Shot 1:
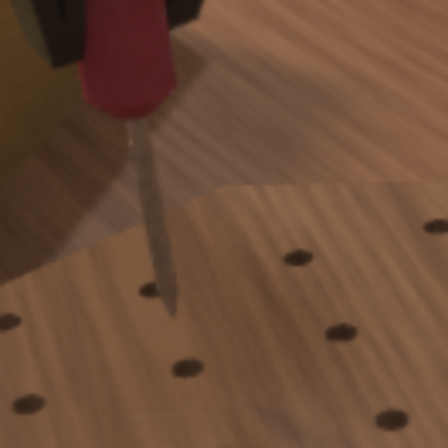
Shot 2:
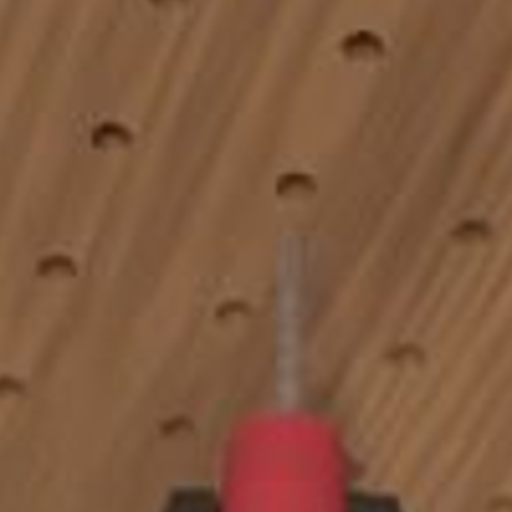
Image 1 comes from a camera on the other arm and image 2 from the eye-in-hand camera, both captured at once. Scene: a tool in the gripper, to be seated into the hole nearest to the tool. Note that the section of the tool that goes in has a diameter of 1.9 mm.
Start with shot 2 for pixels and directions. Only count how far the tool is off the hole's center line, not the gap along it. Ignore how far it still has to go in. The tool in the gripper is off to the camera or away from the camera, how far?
To the camera, 1 mm.
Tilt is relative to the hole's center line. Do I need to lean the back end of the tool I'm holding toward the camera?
No.
